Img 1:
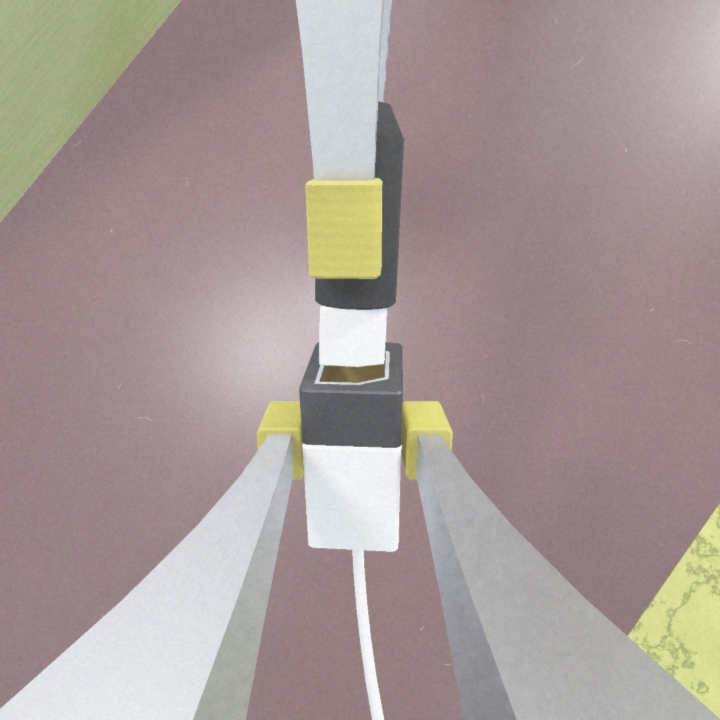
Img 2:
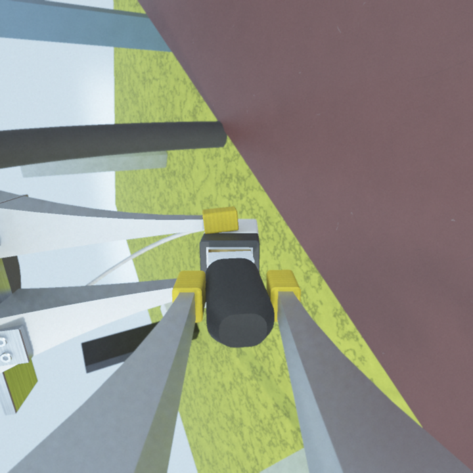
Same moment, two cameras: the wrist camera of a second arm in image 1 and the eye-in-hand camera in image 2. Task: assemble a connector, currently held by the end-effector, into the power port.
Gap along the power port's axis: 2 mm
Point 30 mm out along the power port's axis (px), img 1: [353, 227]
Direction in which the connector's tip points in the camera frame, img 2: [-0.09, -0.29, 0.95]
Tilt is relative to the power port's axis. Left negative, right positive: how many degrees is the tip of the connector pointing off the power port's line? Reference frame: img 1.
-2°
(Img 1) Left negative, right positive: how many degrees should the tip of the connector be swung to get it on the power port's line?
2°
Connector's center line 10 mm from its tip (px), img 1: [356, 309]
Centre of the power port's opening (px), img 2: [229, 263]
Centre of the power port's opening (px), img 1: [355, 363]
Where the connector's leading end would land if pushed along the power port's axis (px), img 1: [354, 363]
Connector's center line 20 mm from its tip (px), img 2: [233, 286]
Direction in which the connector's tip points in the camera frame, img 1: [-0.03, 0.96, 0.29]
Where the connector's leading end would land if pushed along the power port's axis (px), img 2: [229, 263]
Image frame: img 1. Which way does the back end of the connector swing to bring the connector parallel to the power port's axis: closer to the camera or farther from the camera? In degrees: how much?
7° closer
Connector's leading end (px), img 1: [354, 354]
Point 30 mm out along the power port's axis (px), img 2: [225, 293]
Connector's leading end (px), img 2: [229, 265]
